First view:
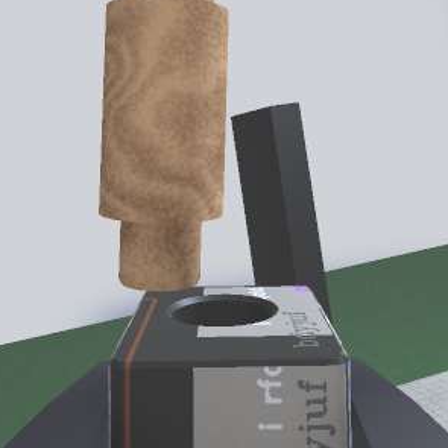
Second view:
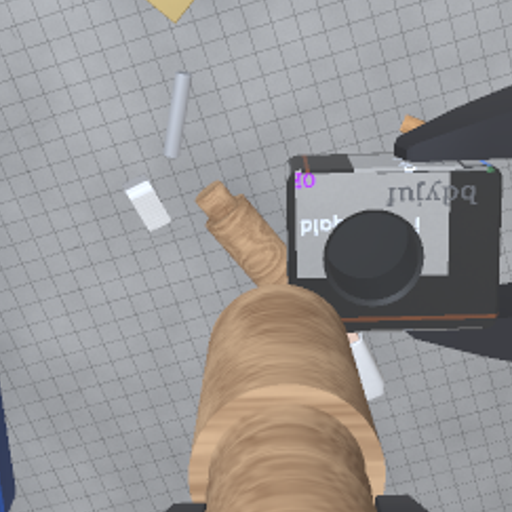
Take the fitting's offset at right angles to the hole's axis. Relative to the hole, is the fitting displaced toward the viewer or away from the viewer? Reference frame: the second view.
Away from the viewer
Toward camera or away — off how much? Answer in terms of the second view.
9.9 mm away from the camera.
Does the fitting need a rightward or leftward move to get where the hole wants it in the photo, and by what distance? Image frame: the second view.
Rightward, 21.0 mm
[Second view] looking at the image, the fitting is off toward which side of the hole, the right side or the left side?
the left side
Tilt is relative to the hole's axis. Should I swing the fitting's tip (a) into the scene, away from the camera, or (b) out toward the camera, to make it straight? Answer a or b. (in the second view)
b
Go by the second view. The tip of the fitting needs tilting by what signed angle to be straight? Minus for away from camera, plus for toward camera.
+2°
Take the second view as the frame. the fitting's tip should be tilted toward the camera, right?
yes
